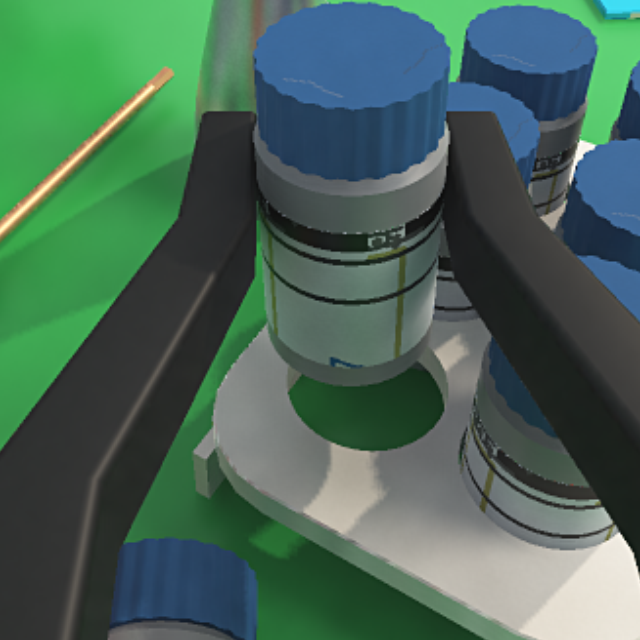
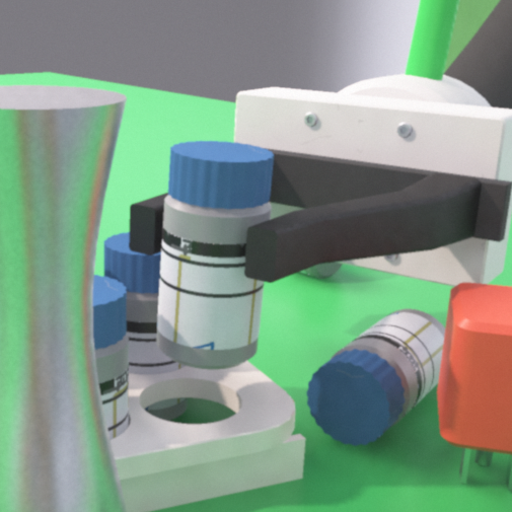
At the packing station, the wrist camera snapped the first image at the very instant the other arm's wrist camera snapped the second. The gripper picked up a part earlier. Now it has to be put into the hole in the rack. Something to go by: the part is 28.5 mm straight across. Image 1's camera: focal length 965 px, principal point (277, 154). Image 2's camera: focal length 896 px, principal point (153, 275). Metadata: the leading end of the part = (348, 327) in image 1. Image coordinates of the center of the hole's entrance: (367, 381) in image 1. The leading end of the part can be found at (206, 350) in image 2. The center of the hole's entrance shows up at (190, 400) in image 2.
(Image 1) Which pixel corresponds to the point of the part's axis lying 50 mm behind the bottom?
(351, 94)
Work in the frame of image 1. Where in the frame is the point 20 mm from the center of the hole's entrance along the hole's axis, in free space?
(373, 309)
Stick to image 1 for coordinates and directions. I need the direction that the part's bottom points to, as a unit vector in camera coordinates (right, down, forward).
[0.04, 0.78, 0.63]
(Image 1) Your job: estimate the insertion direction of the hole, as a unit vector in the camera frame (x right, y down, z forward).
[0.00, 0.78, 0.63]
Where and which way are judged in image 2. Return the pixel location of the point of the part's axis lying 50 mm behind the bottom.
(219, 177)
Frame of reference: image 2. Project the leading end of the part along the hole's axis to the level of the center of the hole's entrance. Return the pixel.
(204, 402)
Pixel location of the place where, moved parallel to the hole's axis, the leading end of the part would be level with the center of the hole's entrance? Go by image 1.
(344, 385)
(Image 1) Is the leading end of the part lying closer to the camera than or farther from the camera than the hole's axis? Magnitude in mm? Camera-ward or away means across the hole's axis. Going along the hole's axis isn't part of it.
closer, 1 mm
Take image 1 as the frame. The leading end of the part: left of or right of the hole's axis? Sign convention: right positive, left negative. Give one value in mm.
-4
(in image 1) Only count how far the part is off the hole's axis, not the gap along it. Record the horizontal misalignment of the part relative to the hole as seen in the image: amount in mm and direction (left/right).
4 mm left
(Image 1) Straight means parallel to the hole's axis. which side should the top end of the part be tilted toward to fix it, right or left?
right
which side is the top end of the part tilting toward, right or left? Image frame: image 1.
left
